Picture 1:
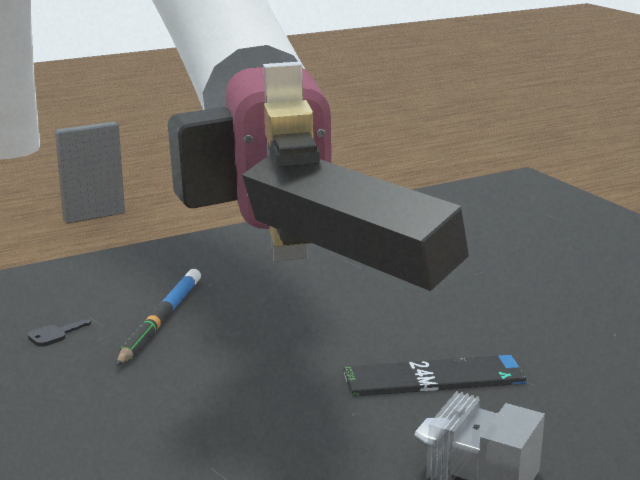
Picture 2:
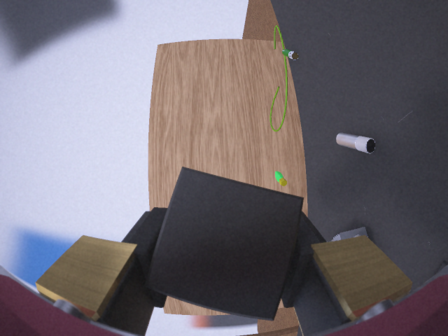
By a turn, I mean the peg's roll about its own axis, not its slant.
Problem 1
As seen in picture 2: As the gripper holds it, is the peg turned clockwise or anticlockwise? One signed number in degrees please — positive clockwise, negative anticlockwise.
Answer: +15
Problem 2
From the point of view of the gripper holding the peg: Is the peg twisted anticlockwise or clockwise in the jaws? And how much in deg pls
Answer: 15 degrees clockwise
